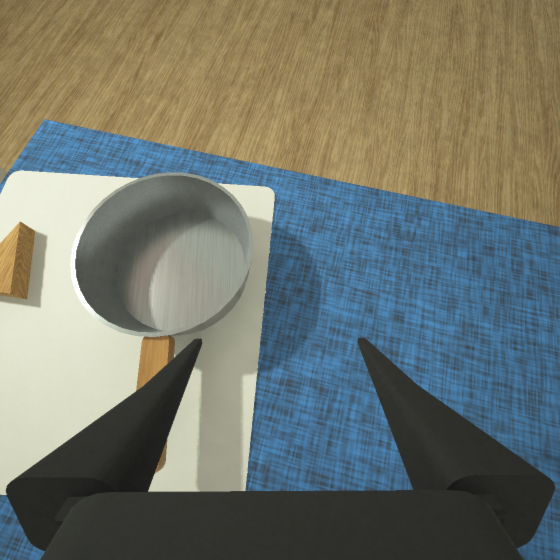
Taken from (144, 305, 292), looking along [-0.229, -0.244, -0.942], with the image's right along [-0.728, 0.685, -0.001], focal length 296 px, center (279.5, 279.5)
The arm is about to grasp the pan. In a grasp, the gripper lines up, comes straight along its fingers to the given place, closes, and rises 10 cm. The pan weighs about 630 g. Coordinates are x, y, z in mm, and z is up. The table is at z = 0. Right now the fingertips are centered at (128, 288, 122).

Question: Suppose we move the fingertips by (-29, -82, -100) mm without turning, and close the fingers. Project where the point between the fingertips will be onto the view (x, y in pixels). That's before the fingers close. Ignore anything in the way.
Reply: (243, 273)

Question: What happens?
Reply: It swings in the fingers, since they grip too far from its center of mass.
